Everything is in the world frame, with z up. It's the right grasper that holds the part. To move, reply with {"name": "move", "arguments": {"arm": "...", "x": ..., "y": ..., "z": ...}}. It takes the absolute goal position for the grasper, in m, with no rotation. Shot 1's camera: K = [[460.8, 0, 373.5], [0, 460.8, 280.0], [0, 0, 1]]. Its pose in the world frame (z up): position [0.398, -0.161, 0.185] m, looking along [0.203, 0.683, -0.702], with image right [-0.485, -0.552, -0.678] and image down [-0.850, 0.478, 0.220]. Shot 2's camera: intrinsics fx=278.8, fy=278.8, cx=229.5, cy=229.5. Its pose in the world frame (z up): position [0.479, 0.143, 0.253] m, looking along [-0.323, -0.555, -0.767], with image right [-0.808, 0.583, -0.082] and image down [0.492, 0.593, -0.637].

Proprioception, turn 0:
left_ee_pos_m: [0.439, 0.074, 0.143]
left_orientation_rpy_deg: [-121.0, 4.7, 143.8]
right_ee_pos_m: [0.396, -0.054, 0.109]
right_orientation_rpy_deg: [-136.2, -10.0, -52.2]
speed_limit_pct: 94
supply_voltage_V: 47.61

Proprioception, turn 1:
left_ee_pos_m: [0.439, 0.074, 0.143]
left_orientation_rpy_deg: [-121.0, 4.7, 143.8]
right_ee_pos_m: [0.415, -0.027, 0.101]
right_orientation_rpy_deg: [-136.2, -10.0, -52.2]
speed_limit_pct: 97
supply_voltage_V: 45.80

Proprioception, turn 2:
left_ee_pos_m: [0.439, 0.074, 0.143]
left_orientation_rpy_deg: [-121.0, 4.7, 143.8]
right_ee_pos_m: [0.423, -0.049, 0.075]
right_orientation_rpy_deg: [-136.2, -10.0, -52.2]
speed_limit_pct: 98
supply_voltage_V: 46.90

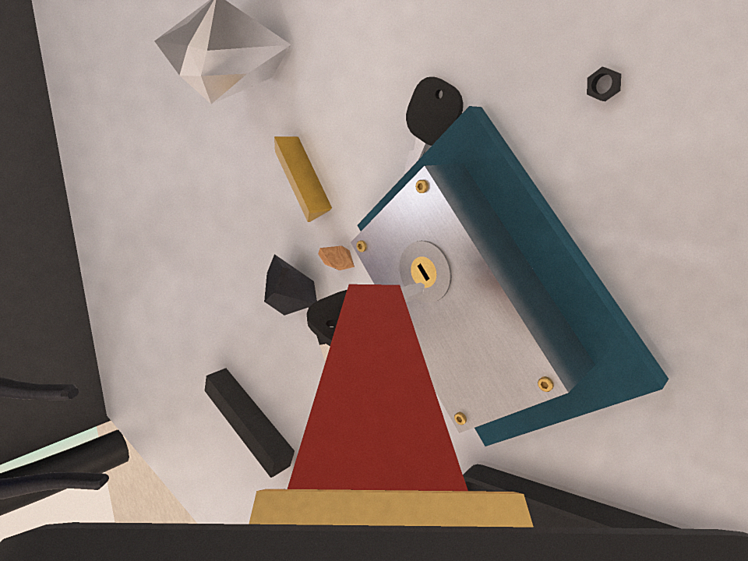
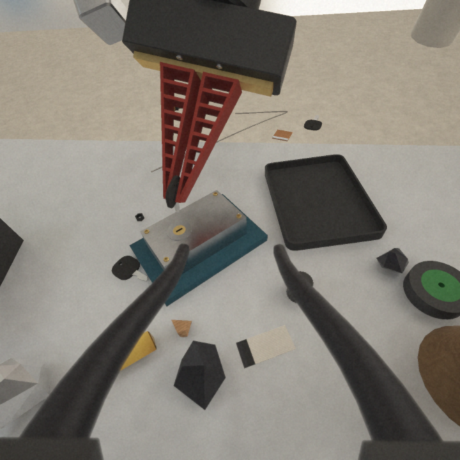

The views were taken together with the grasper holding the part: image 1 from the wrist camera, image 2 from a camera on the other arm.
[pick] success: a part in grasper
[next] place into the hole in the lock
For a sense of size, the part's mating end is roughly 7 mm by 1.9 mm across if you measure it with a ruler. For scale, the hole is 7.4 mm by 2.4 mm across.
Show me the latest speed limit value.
98%
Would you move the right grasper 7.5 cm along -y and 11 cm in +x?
{"name": "move", "arguments": {"arm": "right", "x": 0.533, "y": -0.124, "z": 0.075}}
